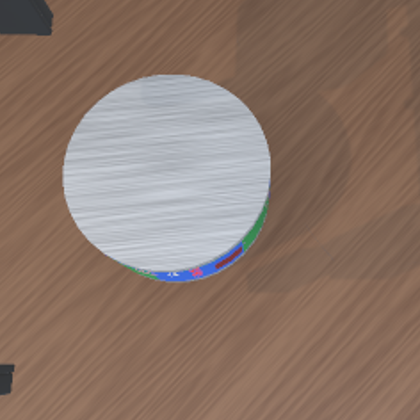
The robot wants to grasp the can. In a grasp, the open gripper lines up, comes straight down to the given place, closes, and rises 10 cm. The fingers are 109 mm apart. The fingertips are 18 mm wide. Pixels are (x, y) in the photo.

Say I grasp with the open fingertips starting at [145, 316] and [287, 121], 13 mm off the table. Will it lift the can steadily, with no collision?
Yes
